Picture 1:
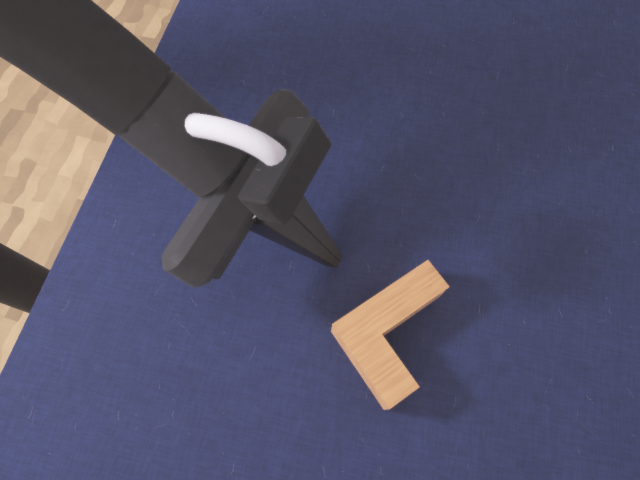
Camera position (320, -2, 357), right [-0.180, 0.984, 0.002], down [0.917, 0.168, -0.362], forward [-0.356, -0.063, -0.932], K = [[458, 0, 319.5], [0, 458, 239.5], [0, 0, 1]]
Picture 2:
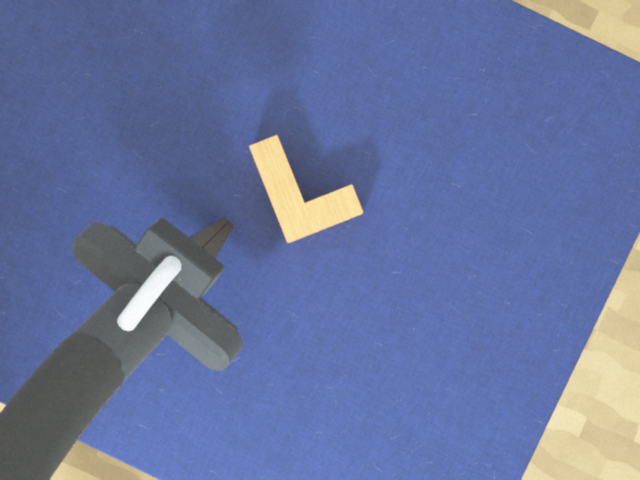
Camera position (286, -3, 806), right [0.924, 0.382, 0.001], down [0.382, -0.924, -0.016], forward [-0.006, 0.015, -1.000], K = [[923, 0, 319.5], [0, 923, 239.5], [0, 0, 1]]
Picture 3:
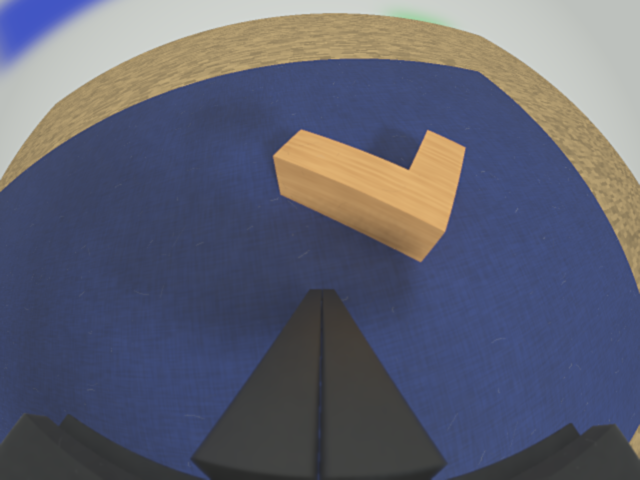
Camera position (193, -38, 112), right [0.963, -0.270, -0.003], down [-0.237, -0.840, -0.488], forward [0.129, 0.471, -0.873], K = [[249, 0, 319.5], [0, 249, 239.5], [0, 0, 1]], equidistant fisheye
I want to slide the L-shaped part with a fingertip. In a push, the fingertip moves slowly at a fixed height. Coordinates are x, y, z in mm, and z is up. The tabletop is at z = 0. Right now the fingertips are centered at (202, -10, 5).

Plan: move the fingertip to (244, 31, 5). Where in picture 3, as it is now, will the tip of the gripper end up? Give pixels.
(375, 207)

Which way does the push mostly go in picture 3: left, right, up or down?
up

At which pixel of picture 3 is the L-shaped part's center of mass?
(386, 186)

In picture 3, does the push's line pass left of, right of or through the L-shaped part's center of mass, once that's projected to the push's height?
Through it

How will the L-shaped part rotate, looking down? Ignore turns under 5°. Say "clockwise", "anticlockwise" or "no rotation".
no rotation

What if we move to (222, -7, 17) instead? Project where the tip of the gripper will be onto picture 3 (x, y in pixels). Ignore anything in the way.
(367, 272)
